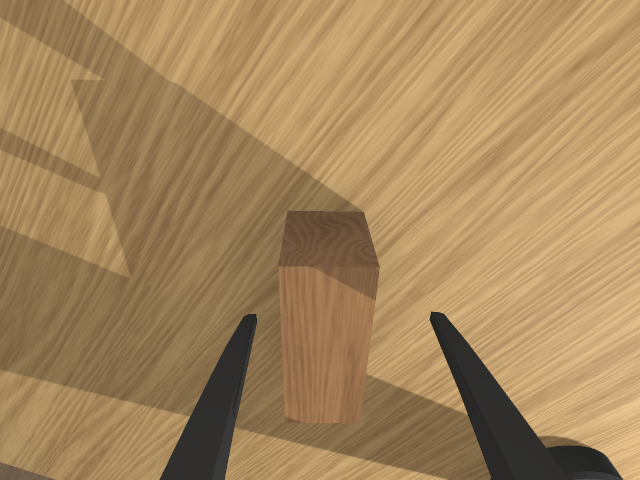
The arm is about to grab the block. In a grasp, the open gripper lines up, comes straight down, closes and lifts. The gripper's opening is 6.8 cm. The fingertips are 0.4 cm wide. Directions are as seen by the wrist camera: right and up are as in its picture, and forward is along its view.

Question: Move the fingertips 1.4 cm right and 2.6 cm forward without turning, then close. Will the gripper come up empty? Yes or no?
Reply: Yes

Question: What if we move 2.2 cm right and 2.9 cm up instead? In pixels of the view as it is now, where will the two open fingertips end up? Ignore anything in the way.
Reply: [312, 244] and [485, 242]

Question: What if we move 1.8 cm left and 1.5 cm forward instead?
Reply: [222, 309] and [378, 307]
